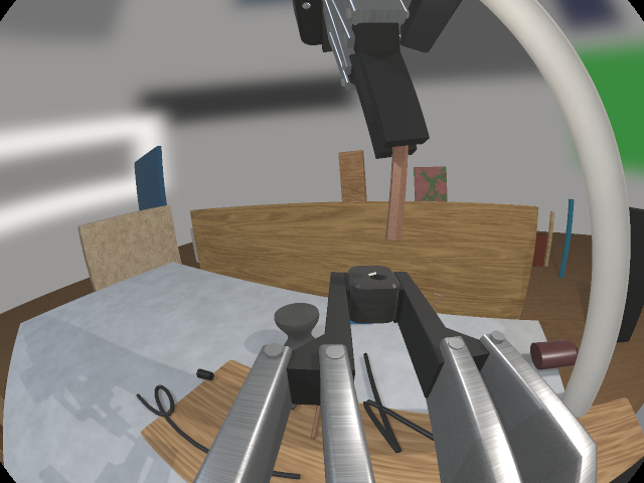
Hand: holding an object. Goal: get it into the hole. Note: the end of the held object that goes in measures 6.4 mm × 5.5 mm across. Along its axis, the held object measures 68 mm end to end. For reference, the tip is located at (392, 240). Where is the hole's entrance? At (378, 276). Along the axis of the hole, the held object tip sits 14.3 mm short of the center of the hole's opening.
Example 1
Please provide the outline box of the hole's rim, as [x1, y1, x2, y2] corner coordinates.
[370, 272, 386, 279]

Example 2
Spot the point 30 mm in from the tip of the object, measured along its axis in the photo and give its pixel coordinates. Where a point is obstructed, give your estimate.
(399, 163)

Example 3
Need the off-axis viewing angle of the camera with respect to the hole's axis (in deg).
68 deg

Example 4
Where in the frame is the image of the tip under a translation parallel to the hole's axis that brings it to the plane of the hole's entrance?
(389, 275)

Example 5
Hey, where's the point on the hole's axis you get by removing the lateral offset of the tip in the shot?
(380, 240)

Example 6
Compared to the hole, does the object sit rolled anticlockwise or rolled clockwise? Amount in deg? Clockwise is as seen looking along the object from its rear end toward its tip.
Hard to tell from this view: somewhere between 19 deg clockwise and 10 deg anticlockwise. A closer look or another angle would help.

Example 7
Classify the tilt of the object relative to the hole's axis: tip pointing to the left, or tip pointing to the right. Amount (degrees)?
left, 3 deg

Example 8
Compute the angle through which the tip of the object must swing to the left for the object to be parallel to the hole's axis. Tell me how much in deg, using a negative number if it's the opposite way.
-3

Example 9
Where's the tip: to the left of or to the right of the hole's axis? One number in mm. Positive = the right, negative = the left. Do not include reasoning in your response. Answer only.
4.6

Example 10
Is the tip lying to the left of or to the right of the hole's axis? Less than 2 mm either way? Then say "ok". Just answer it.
right

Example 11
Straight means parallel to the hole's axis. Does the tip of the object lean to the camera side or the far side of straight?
It leans to the camera side, by 10°.

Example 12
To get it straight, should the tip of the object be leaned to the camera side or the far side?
Lean it 10° to the far side.
